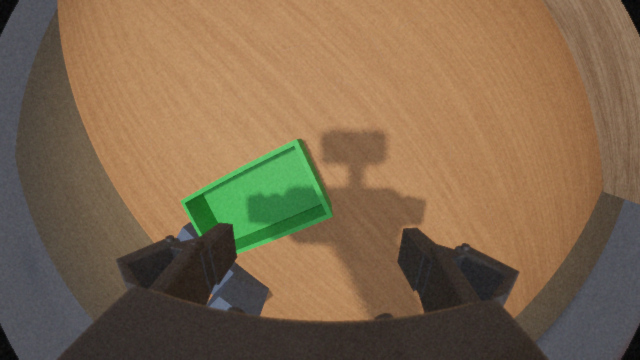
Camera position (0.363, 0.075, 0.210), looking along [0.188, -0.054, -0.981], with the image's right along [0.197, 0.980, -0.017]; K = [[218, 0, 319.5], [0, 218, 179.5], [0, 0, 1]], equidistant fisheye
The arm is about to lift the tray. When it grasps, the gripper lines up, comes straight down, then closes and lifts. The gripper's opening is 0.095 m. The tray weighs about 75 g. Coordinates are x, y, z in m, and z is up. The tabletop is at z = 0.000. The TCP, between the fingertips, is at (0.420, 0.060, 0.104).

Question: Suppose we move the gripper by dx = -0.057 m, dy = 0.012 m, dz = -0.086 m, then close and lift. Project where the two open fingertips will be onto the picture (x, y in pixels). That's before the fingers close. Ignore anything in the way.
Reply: (267, 136) and (373, 138)

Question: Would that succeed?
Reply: No.
